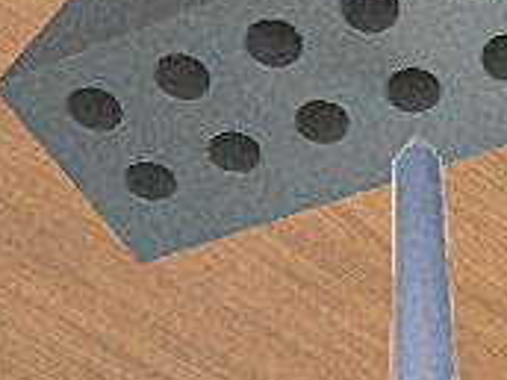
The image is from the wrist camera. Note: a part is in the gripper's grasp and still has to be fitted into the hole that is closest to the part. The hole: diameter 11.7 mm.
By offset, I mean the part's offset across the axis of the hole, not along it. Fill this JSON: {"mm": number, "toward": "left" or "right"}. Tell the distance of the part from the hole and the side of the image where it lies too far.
{"mm": 1.3, "toward": "right"}
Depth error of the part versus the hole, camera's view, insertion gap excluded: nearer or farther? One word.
farther
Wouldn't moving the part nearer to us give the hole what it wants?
Yes
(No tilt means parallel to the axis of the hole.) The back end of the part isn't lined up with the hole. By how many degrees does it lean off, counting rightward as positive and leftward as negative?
+3.0°
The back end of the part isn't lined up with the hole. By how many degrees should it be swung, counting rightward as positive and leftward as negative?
-3.0°
